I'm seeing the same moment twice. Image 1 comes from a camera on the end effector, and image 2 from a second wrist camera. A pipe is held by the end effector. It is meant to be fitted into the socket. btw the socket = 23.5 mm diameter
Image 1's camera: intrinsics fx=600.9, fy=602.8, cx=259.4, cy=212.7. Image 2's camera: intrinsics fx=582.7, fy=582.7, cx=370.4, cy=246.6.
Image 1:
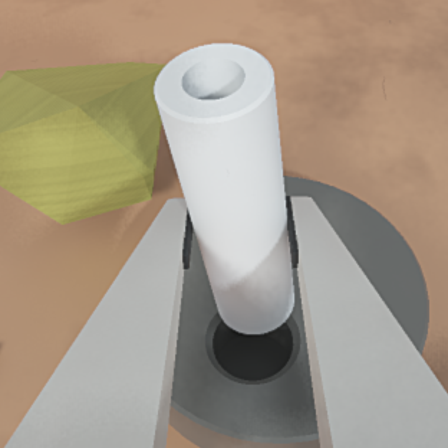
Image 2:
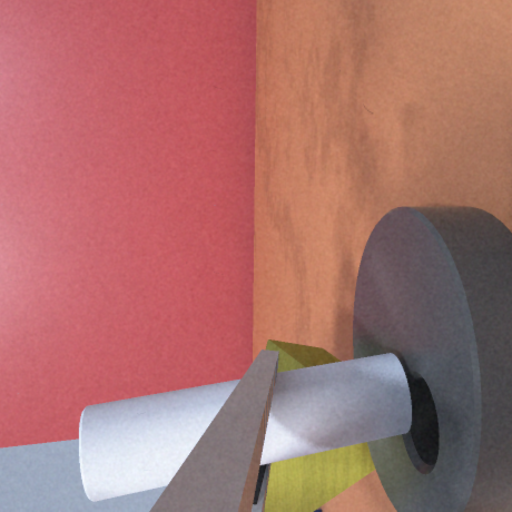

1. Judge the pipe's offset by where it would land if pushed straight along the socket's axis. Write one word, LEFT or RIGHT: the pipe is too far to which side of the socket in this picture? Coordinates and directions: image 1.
RIGHT

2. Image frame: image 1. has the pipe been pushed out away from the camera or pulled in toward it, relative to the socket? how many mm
pushed out away from the camera, 12 mm

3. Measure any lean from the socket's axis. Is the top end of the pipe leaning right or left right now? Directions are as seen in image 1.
Left

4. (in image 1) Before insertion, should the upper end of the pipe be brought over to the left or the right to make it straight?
right
